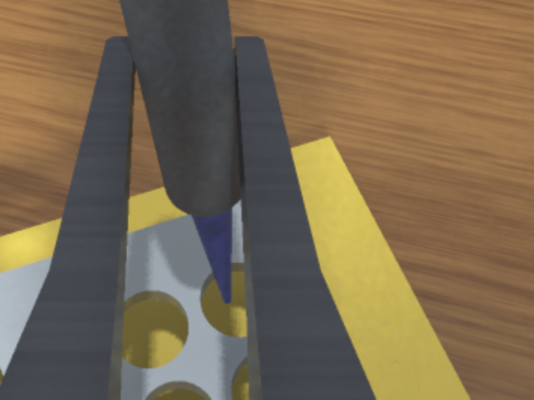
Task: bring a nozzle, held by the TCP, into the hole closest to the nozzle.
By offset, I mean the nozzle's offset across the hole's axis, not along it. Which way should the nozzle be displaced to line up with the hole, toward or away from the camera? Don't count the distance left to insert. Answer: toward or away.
away

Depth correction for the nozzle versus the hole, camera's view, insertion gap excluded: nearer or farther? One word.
farther

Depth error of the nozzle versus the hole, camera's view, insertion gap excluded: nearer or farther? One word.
nearer

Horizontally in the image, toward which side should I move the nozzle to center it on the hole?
The right.

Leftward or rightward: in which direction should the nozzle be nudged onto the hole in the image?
Rightward

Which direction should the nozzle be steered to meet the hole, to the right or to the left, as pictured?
It should be steered to the right.

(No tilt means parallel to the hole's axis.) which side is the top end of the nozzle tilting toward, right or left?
left

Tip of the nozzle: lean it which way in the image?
Left

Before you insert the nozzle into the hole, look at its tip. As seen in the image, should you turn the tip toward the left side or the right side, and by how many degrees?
The left side, 4 degrees
